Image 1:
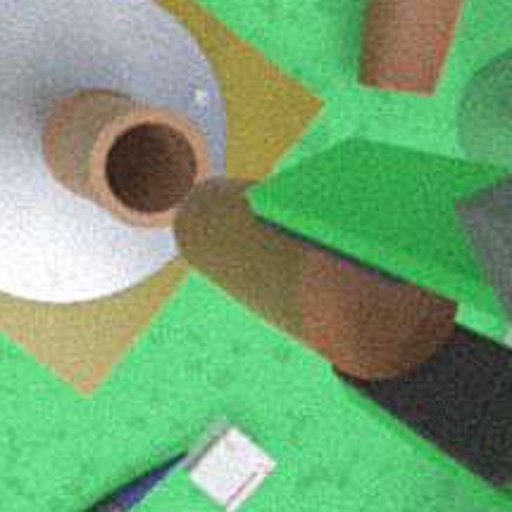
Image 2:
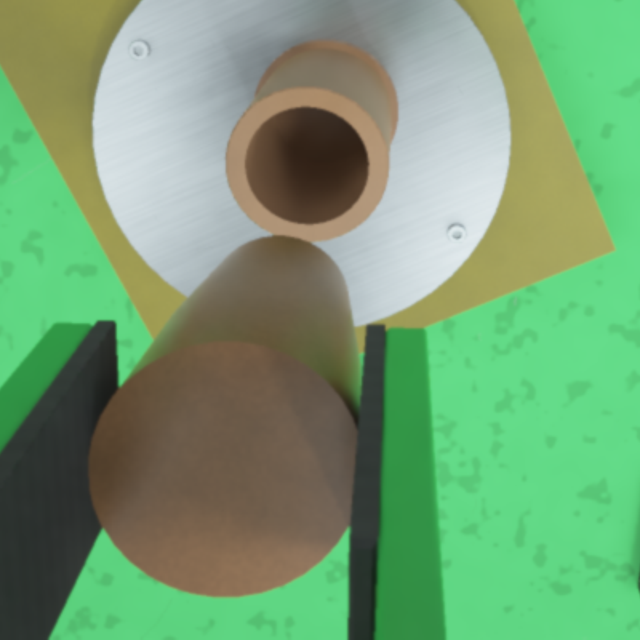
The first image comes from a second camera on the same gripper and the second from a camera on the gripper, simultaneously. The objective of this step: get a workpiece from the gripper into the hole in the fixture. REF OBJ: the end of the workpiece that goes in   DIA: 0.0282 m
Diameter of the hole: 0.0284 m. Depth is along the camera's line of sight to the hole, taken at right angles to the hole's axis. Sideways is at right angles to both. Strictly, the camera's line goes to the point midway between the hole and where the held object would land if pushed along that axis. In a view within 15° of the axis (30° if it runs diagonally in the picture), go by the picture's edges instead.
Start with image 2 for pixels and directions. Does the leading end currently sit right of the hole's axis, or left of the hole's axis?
right
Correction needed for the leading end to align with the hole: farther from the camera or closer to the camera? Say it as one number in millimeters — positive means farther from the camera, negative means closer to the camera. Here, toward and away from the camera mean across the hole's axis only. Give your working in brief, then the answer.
Image 2: leading end at [278, 304], hole at [307, 166]
Image 1: leading end at [221, 226], hole at [150, 168]
Let g be the gap along the axis, d the offset away from image 2's camera, and s the offset to the right in image 2
s ≈ 2.8 mm
In image 2 it looks 22.9 mm out along the axis: 0.35 g + 0.94 d - 0.02 s = 22.9
In image 1 it looks 18.9 mm out along the axis: 0.41 g - 0.74 d + 0.53 s = 18.9
Solving: g = 51.8 mm, d = 5.1 mm
Answer: -5.1
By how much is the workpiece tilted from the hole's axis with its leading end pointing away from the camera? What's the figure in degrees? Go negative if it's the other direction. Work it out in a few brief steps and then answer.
Leading end at [278, 304]
30 mm back along its center line: [249, 400]
If it were straight, that would be at [243, 421]
The difference has a component of 21.7 px closer to the camera
At about 6.94 px/mm, that's 21.7 / 6.94 = 3.1 mm
Its rear end leans asin(3.1 / 30) = 6° that way, so its leading end points farther from the camera
Answer: 6
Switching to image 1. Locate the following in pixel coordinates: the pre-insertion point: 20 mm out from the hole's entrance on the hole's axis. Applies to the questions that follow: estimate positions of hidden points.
[179, 181]
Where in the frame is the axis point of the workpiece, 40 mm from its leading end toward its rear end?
[358, 282]
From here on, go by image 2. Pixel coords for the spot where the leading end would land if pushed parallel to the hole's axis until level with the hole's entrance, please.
[312, 190]
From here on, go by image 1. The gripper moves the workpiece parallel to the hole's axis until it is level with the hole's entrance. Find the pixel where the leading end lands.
[135, 180]
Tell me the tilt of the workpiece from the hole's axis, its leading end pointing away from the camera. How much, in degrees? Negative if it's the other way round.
-5
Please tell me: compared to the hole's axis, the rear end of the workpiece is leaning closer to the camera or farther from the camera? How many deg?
farther, 5°
